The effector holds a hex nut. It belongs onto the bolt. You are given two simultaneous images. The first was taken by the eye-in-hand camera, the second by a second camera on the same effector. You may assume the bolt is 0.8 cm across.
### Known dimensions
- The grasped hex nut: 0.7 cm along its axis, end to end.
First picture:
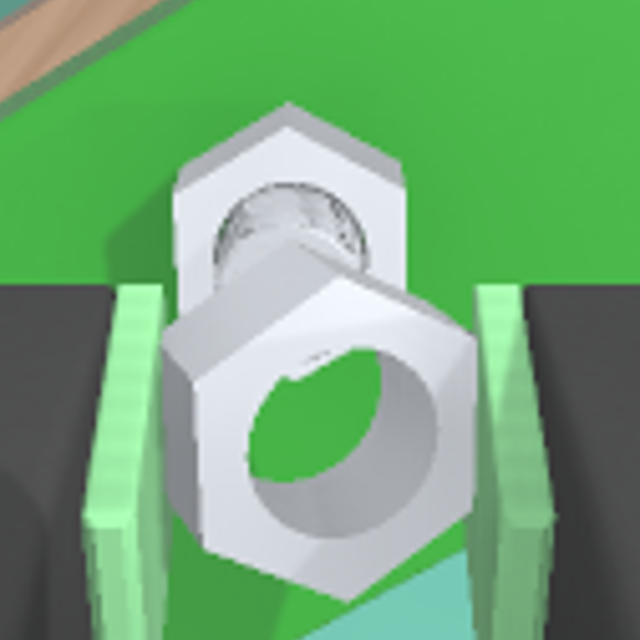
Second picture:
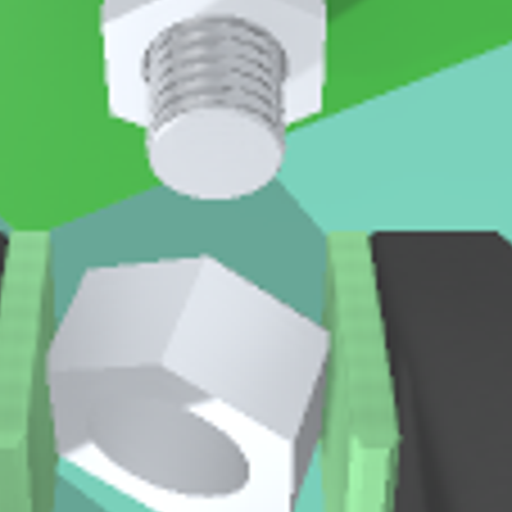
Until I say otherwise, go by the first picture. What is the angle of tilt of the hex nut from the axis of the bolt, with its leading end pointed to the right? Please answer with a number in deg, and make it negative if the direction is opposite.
-19

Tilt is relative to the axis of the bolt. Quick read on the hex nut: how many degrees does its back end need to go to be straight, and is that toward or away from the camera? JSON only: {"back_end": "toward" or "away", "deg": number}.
{"back_end": "away", "deg": 2}

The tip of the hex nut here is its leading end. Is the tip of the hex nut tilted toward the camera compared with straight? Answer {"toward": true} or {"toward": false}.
{"toward": false}

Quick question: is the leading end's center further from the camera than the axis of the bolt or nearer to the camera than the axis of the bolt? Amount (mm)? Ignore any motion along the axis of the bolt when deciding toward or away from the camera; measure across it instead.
Further, 0.5 mm

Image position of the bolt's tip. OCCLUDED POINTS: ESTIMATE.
[289, 295]

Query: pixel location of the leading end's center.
[293, 393]

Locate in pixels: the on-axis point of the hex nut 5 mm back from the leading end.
[330, 430]

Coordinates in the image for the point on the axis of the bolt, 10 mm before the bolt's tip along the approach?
[285, 361]

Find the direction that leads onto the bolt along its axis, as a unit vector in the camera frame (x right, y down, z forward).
[0.00, -0.34, 0.94]

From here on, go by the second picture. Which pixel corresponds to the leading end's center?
[211, 339]

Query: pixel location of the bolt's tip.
[216, 157]

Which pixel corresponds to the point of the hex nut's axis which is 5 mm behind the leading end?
[178, 418]

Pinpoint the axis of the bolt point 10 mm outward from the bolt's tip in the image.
[218, 299]

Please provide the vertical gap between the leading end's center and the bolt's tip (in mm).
13.0 mm

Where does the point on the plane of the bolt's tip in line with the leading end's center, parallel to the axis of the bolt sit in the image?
[209, 151]

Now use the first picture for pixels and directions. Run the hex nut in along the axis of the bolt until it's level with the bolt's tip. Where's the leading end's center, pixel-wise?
[296, 305]

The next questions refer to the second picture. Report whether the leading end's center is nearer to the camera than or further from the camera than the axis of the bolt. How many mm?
Nearer, 0.5 mm
